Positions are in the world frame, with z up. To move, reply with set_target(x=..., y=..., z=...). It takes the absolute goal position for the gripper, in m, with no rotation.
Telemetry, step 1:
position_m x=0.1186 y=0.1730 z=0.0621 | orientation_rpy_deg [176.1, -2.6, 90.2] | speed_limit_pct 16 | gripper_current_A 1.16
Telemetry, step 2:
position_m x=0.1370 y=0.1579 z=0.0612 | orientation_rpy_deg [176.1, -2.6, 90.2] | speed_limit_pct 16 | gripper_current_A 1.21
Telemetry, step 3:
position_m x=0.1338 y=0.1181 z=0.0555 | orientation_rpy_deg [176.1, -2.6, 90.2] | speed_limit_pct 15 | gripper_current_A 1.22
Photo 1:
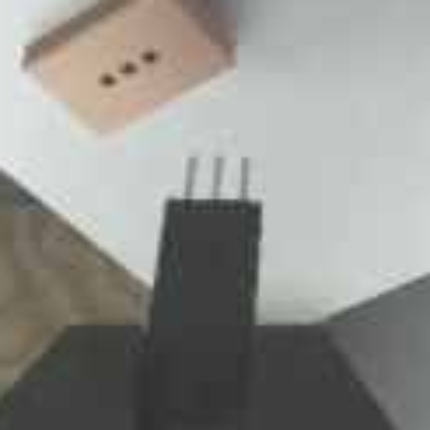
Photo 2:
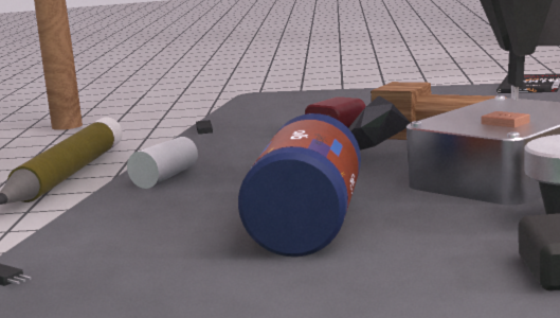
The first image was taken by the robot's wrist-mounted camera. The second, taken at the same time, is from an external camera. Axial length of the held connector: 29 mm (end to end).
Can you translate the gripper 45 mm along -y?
set_target(x=0.1338, y=0.0731, z=0.0555)
